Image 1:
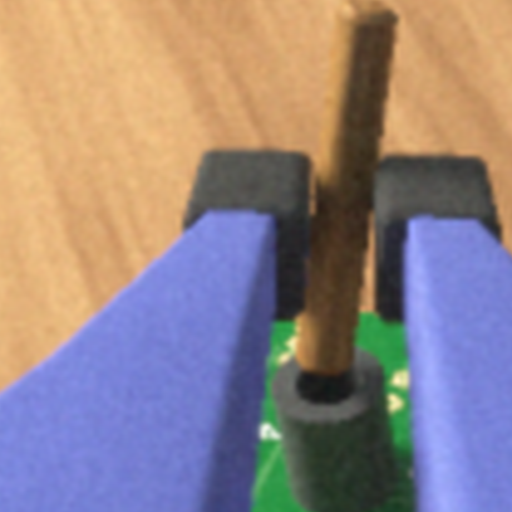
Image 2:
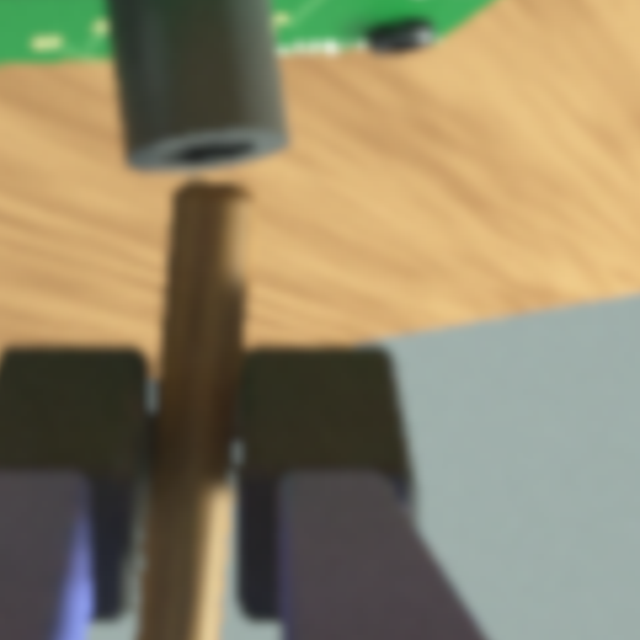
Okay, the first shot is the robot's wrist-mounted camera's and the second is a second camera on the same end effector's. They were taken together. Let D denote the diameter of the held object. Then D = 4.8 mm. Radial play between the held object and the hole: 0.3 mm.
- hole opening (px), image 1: [328, 382]
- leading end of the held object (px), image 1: [323, 365]
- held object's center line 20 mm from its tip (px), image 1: [351, 140]
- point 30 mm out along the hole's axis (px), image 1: [279, 93]
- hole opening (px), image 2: [207, 153]
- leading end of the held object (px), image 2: [215, 183]
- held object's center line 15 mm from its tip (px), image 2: [193, 444]
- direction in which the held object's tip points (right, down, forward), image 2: [0.08, -0.99, -0.12]
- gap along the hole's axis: 1.7 mm
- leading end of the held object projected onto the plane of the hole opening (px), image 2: [211, 153]
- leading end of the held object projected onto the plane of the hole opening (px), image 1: [325, 380]
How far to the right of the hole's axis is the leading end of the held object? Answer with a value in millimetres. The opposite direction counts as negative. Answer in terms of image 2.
0.2
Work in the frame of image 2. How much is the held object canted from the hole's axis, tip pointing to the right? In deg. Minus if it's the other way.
13
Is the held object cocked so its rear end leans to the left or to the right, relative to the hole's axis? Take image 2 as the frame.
left
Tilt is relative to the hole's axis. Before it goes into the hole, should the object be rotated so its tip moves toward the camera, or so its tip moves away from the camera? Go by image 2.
It should be rotated so its tip moves away from the camera.
